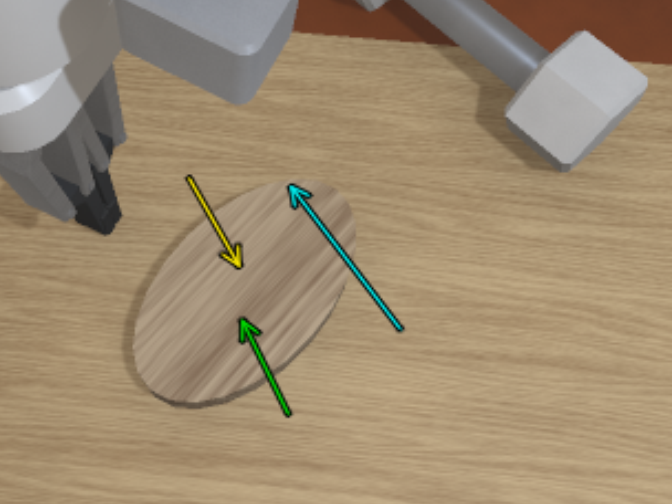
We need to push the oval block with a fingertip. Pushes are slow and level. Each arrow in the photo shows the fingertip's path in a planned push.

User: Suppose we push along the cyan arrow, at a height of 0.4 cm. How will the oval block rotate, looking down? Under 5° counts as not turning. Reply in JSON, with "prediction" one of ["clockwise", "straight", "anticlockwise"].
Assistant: {"prediction": "anticlockwise"}
